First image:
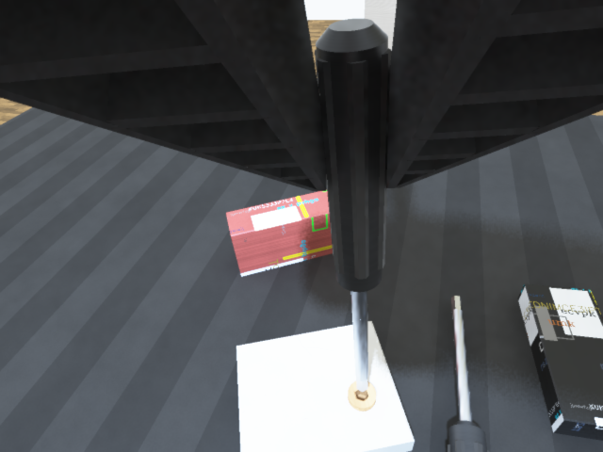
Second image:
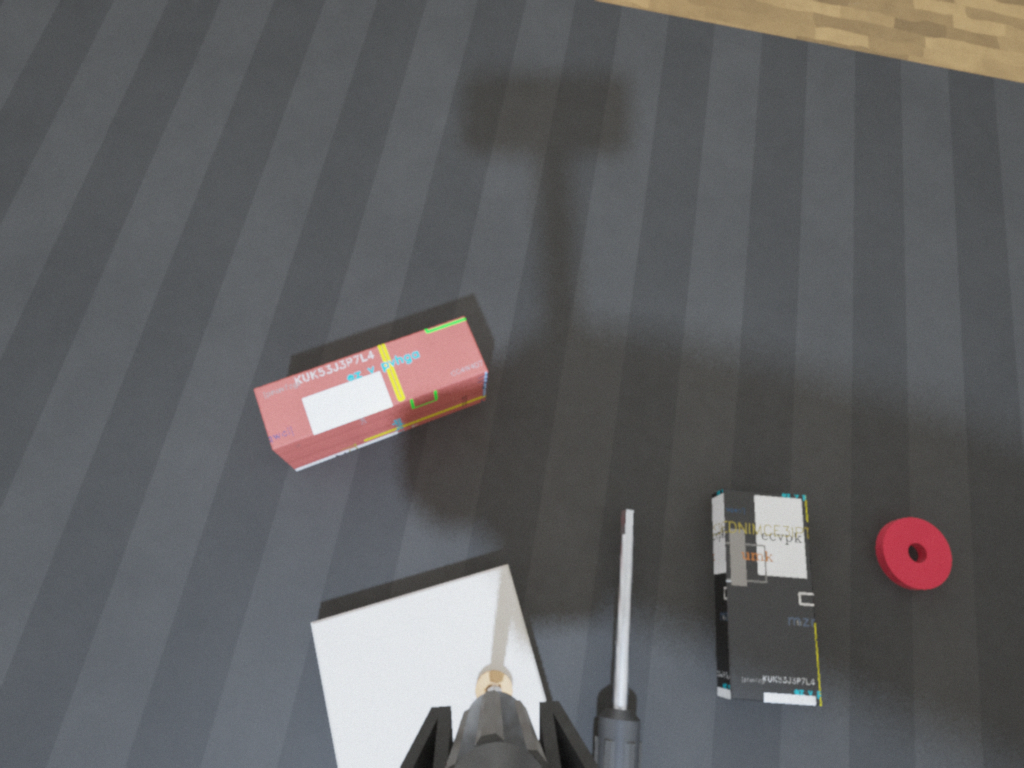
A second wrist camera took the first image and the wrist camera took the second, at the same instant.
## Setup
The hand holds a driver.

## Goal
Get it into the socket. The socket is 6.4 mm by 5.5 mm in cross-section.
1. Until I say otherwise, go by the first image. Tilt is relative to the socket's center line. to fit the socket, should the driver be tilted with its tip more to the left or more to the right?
left

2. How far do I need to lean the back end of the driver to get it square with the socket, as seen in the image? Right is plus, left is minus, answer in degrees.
2°

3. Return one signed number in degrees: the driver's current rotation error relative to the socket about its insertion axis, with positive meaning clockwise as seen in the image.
14
